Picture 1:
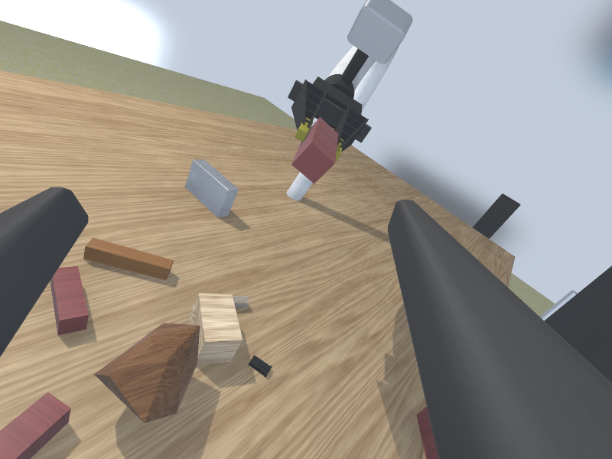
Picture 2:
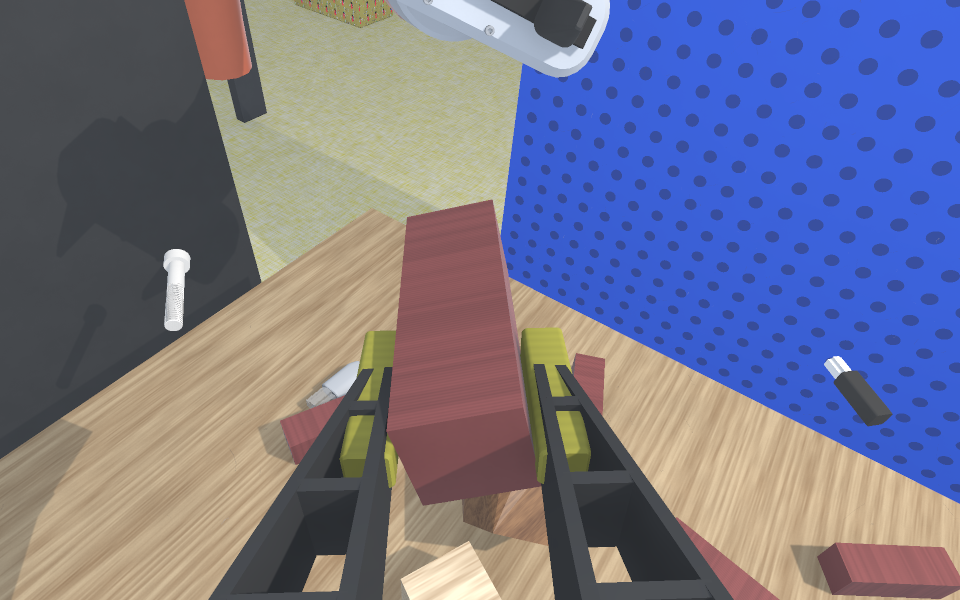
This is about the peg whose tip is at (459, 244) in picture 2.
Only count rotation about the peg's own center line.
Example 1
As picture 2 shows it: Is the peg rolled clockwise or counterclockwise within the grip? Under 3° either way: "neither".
Counterclockwise
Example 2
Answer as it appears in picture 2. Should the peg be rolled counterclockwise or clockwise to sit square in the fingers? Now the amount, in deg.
11.9° clockwise
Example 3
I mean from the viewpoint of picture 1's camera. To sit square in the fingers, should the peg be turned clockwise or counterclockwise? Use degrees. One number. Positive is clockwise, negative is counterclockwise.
-11.9
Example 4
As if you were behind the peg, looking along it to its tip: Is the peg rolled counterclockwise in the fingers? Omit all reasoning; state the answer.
Yes
